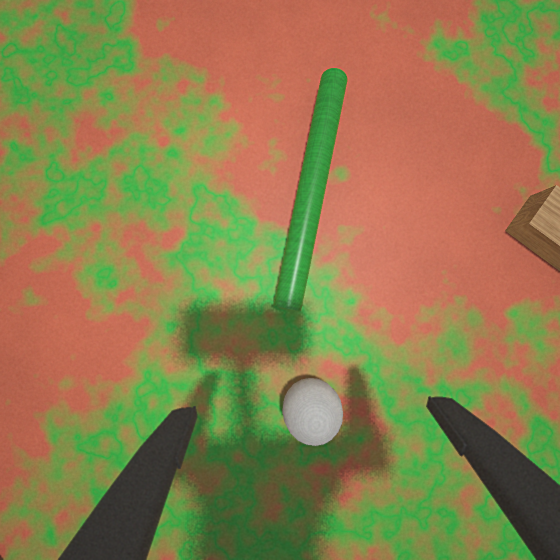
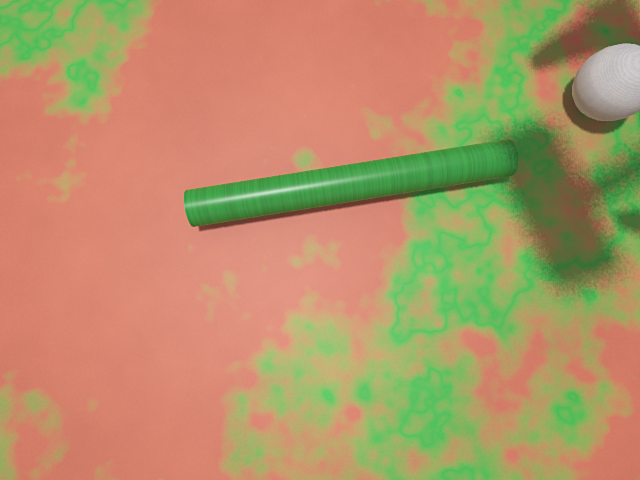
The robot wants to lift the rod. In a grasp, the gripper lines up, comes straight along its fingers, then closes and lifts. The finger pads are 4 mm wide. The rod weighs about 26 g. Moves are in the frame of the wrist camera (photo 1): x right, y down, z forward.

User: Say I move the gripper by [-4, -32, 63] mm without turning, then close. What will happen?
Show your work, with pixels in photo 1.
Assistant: Open fingertips: [226, 296] and [355, 291]
Their height above the table: 9 mm
Way in: clear.
The fingers overlap it by 9 mm from their tips.
Width at the pads: 17 mm
Once gripped, the pads press on it about 15° from head-on.
Weight: about 26 g
Center of mass: [311, 190]
The pads can hold that.
Answer: It's held firmly, and lifts cleanly.

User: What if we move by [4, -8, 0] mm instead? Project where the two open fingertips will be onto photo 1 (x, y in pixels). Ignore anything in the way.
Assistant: [209, 386] and [439, 376]

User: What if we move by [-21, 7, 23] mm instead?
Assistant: [164, 398] and [343, 391]

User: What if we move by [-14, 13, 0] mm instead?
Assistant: [152, 453] and [383, 443]

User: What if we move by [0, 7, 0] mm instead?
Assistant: [196, 432] and [427, 422]

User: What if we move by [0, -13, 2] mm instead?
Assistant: [199, 367] and [423, 358]

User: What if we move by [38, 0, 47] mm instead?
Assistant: [302, 361] and [445, 355]

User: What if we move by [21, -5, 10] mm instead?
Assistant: [266, 381] and [469, 372]

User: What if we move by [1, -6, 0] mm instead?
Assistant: [201, 391] and [431, 382]
